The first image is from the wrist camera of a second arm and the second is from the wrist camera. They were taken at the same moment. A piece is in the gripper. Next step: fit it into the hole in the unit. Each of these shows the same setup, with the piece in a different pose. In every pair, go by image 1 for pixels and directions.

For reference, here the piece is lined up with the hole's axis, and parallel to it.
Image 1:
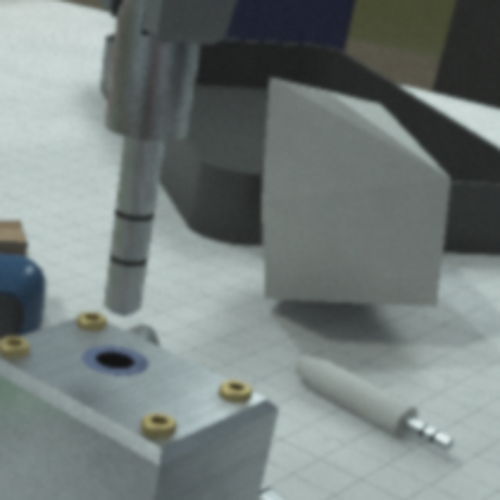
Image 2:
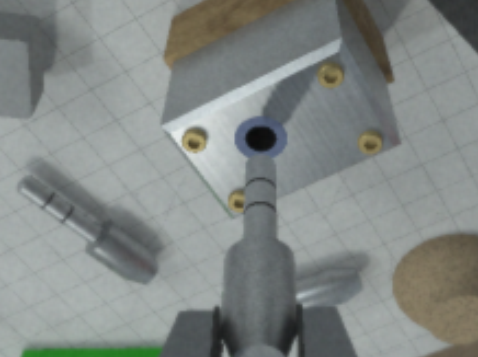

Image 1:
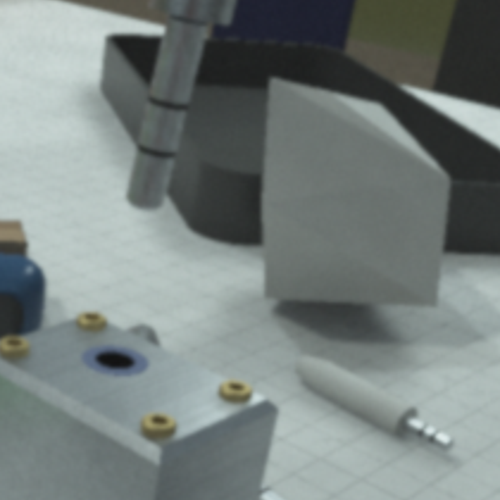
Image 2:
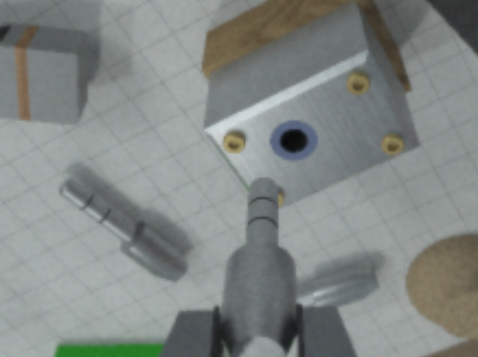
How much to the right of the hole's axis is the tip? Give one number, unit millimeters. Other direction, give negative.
1
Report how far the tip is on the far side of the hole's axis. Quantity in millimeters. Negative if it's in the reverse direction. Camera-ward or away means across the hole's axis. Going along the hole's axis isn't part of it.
8
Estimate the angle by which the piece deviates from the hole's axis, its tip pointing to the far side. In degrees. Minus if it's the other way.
-3
